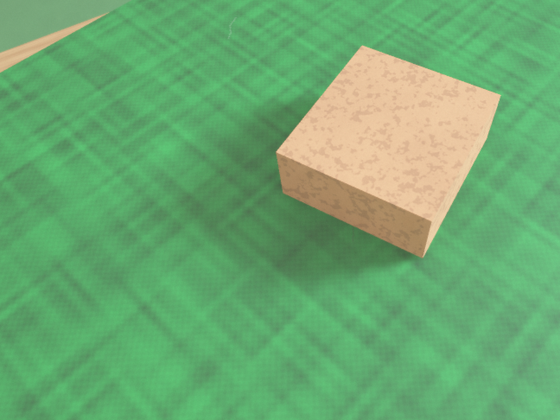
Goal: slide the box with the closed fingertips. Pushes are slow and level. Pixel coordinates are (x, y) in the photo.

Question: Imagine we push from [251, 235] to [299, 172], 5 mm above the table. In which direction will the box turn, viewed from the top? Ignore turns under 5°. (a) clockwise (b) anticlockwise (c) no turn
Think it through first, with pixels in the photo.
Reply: In the photo, it goes mostly up.
The center of mass is at [390, 144]. Projected to the push's height, it's at [389, 156].
The push's line passes left of the center of mass.
Pushing up, left of the center of mass, turns it clockwise.
Answer: a
